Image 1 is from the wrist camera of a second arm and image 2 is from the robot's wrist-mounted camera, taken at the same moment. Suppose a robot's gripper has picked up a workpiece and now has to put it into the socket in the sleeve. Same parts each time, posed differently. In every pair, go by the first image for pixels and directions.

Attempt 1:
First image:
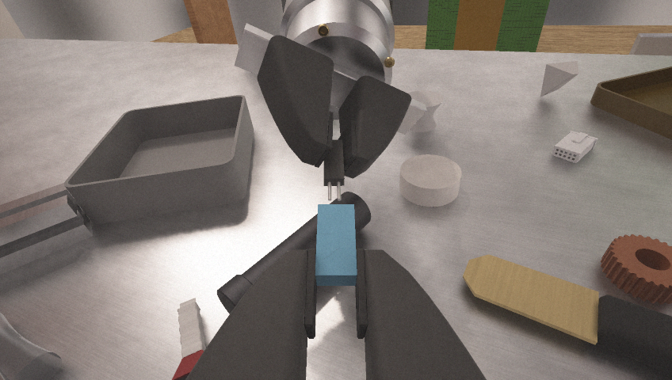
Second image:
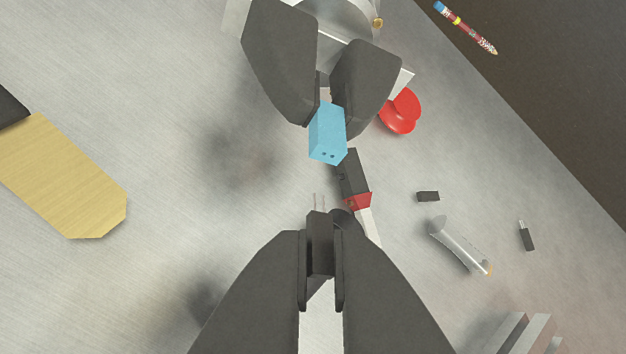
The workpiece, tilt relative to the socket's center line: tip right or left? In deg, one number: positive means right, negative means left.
2
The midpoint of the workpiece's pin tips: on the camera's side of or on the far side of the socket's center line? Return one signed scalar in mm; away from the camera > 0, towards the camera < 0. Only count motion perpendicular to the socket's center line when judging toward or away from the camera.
9.3
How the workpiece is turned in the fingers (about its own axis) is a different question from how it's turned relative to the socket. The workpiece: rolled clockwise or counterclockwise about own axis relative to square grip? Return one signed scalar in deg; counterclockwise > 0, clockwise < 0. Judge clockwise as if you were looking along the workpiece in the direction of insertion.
-25
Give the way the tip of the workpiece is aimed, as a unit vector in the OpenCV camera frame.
[0.03, 0.80, -0.60]
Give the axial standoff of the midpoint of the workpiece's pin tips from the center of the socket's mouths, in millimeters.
11.2 mm

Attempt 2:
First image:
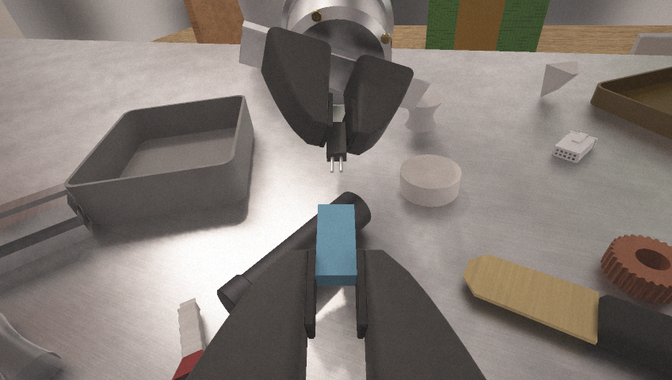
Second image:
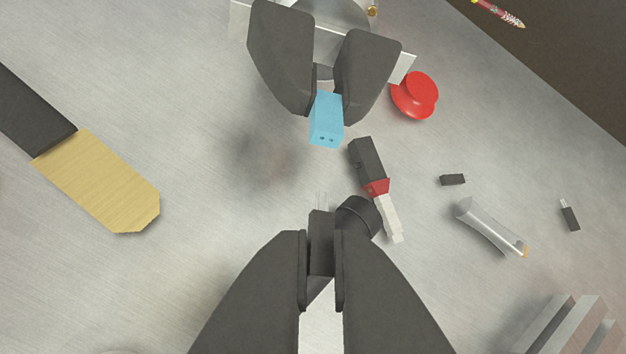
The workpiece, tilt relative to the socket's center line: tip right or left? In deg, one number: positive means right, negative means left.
0
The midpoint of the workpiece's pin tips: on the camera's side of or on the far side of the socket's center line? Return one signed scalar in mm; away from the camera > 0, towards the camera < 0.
4.9
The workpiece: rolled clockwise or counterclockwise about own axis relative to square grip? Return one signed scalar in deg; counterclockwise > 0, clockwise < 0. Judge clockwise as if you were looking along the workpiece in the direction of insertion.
-20
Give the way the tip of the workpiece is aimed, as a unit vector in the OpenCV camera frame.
[0.00, 0.73, -0.68]
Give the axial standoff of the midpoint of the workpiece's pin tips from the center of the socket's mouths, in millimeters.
21.3 mm

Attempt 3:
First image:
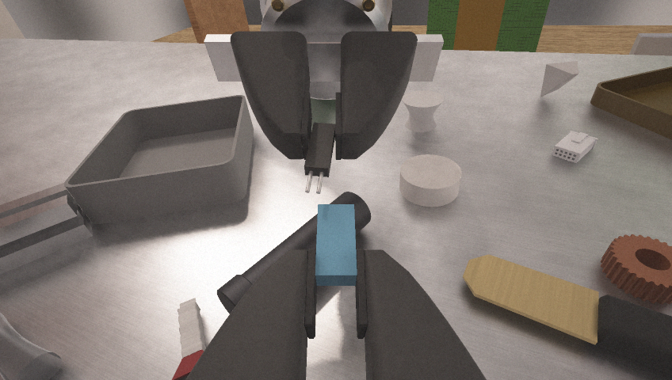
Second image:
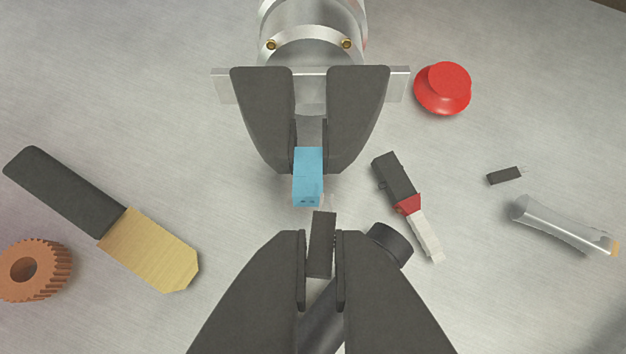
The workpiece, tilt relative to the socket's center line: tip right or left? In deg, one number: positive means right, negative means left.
-6
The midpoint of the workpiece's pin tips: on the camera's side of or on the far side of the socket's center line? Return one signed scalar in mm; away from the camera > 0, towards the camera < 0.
-8.2
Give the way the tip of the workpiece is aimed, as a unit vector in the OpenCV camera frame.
[-0.11, 0.80, -0.59]
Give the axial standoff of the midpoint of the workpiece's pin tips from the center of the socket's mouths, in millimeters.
1.5 mm

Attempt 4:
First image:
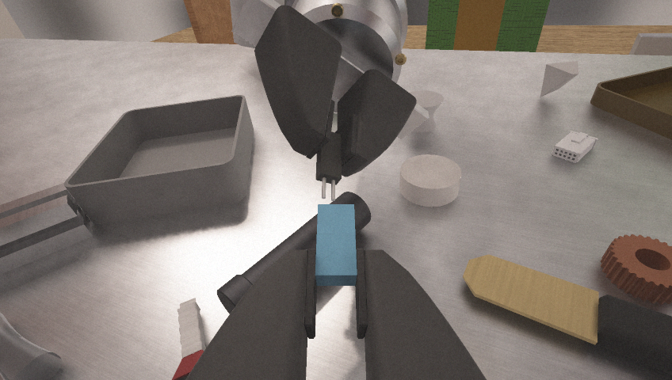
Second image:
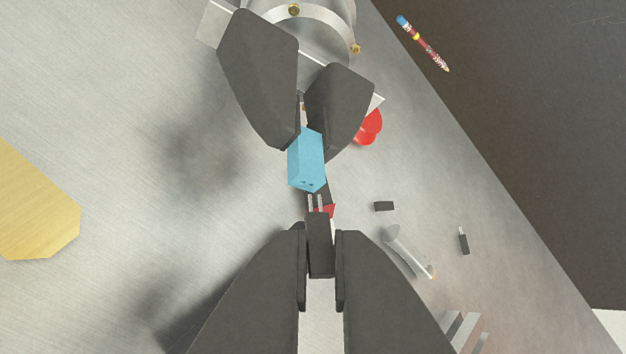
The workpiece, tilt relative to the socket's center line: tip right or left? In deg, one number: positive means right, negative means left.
0
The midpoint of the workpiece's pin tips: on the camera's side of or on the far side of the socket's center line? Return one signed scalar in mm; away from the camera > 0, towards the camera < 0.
-0.7
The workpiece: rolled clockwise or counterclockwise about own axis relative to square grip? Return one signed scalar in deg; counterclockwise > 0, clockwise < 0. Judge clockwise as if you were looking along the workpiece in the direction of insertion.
-11
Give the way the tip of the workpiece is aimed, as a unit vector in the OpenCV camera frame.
[0.00, 0.83, -0.56]
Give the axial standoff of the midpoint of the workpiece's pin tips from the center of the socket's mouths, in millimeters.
4.4 mm

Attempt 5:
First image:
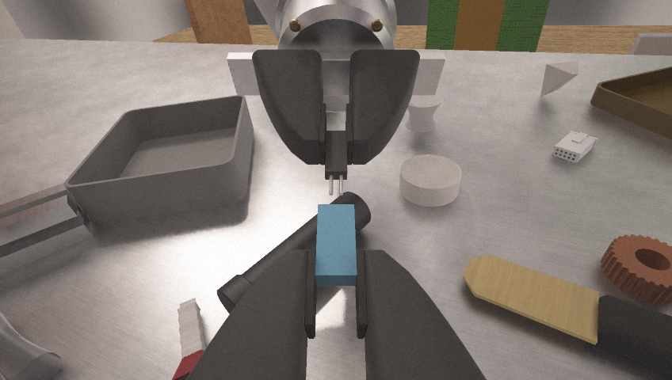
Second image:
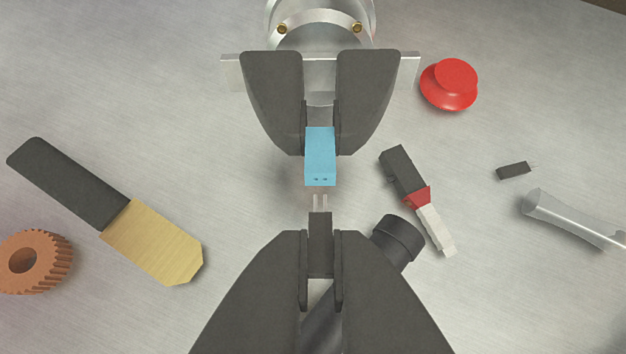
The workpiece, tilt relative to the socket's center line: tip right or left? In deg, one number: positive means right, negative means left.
0
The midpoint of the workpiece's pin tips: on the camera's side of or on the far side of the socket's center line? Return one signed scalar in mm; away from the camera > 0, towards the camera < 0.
0.0
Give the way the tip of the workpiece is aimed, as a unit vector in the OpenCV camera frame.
[0.00, 0.80, -0.60]
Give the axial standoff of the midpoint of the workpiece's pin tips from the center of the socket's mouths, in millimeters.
6.9 mm
